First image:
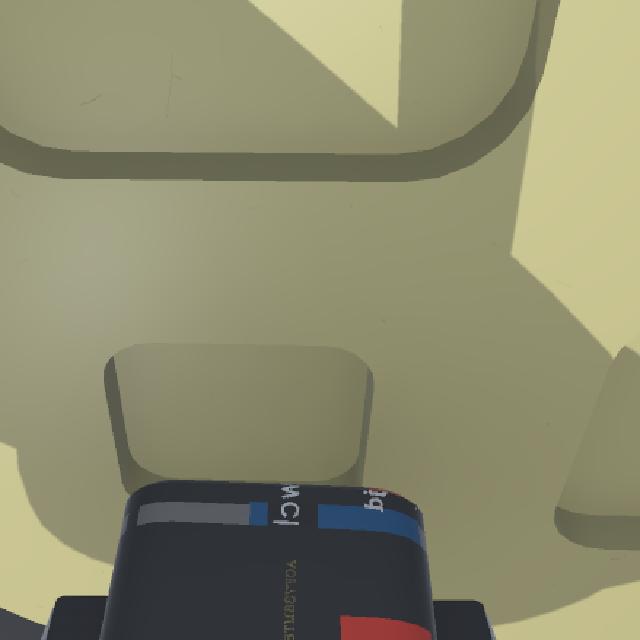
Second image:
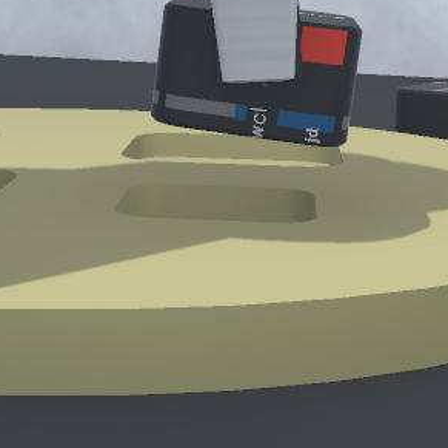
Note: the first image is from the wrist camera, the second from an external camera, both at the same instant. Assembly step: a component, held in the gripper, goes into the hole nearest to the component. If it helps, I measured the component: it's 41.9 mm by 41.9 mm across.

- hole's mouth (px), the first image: (239, 437)
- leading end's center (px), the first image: (273, 552)
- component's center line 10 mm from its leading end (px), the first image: (270, 619)
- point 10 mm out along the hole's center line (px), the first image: (236, 488)
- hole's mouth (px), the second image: (217, 201)
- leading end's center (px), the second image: (248, 122)
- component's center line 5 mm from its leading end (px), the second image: (251, 100)
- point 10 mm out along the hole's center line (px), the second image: (218, 156)
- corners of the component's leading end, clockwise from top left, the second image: (167, 99), (336, 122), (343, 150), (150, 123)
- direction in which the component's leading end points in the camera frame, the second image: [-0.11, 0.99, 0.13]
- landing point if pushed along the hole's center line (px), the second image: (247, 198)
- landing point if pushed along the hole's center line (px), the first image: (274, 462)
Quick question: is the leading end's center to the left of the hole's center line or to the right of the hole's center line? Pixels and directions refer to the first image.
right
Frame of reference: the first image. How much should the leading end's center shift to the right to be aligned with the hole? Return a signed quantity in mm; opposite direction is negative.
-6.1
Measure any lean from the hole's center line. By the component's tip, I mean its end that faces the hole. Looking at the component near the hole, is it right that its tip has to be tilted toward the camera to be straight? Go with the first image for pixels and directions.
No
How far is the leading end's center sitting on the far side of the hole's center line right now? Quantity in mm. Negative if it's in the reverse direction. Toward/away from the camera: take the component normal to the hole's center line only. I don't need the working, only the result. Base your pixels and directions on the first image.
6.0
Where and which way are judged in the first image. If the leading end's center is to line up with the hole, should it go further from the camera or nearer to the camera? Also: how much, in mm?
nearer, 6.0 mm
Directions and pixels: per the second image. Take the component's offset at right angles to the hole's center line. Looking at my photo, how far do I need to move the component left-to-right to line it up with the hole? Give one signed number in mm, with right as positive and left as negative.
-6.4 mm
